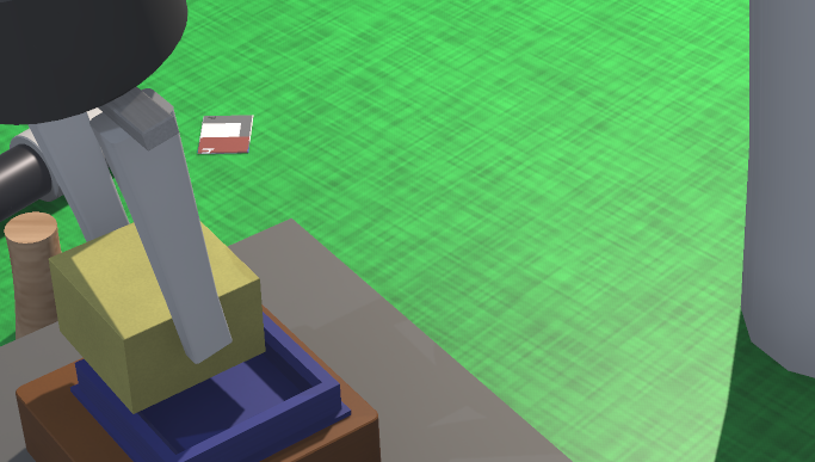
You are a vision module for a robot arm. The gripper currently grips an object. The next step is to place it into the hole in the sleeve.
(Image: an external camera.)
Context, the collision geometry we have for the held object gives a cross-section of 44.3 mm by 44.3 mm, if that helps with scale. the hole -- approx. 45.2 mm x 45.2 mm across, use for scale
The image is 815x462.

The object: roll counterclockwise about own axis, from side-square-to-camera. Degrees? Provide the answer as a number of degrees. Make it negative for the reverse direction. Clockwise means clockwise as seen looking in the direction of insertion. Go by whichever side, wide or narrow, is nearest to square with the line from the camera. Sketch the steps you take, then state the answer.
Across its bottom, its midline runs from (95, 372) to (226, 312)
Square to the camera, that would run from (86, 351) to (236, 332)
So it's rolled about 26° counterclockwise
Final answer: 26
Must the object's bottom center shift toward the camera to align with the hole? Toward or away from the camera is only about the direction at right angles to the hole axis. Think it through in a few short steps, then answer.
Bottom at (162, 341), hole at (206, 373)
Gap along the axis ≈ 4.2 mm
Pushed straight in, it lands at (163, 352)
Its miss has a component of 26.8 px away from the camera
Scale that way ≈ 2.19 px/mm
Offset = 26.8 / 2.19 = 12.2 mm
Final answer: yes
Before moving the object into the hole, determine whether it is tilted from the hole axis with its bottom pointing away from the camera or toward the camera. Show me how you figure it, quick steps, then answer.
If it were straight, the object would be seen about 50° from end-on
It's seen about 49° from end-on
Its rear end leans 50 - 49 = 1° toward the camera, so its bottom points away from the camera
Final answer: away
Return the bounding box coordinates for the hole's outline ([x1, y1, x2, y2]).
[101, 304, 312, 448]
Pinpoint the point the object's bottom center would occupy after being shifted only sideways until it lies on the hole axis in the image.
(204, 362)
